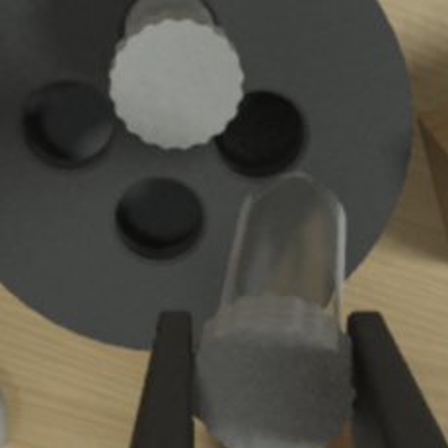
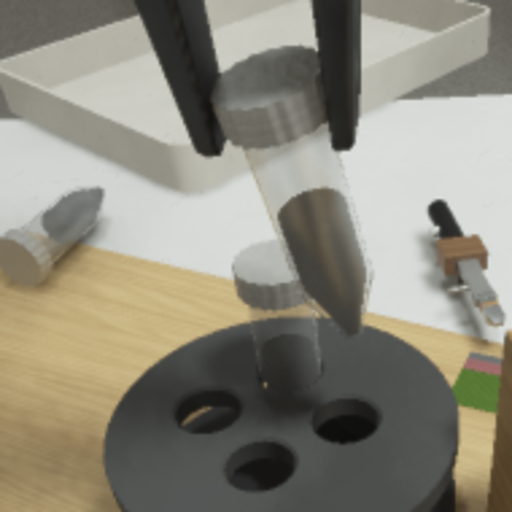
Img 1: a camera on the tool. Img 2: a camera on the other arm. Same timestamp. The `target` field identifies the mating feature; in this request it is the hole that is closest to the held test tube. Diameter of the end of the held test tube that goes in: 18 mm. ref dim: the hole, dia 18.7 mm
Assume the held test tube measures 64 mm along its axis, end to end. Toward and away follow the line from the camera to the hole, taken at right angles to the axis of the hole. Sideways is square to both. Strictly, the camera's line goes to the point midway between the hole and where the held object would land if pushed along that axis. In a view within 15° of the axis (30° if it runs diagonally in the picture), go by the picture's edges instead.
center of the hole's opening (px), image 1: (259, 136)
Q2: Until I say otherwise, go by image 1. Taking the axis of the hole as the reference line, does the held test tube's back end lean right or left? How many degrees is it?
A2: left, 12°
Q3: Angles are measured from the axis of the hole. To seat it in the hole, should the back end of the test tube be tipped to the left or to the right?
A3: right
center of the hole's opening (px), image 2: (345, 418)
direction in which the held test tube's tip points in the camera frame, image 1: [0.15, -0.48, 0.86]
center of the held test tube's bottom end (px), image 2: (353, 332)
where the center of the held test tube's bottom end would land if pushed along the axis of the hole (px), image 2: (359, 417)
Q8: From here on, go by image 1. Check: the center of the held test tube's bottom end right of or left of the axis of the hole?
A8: right
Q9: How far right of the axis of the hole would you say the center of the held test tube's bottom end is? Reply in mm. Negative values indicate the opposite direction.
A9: 4
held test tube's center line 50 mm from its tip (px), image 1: (277, 336)
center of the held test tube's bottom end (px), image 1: (297, 181)
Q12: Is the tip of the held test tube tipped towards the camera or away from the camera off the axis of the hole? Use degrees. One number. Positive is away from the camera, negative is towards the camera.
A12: -2
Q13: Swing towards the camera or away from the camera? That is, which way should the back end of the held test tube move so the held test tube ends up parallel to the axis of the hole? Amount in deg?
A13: towards, 2°
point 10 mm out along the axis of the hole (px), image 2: (342, 389)
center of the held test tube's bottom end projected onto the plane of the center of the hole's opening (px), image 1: (278, 134)
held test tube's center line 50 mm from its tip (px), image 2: (290, 146)
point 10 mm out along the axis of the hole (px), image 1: (265, 152)
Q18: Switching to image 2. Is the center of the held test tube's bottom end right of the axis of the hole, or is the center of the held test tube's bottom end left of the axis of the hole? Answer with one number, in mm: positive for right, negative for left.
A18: 4
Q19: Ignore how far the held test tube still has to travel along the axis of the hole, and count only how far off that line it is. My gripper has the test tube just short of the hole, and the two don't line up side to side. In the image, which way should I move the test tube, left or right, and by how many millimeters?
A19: Left, 4 mm
